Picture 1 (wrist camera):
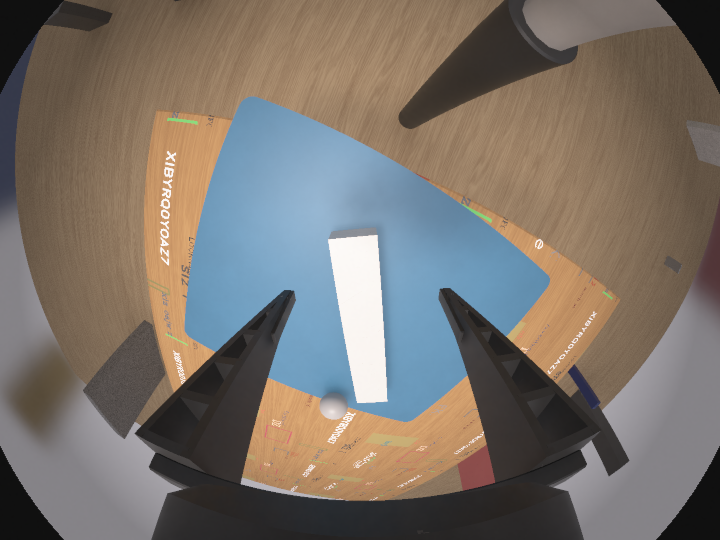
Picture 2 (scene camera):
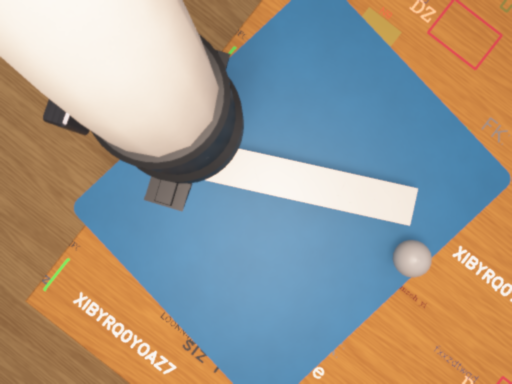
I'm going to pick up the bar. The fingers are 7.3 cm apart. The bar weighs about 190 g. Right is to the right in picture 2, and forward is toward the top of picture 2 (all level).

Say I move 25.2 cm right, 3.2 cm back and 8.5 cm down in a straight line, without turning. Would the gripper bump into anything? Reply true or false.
false
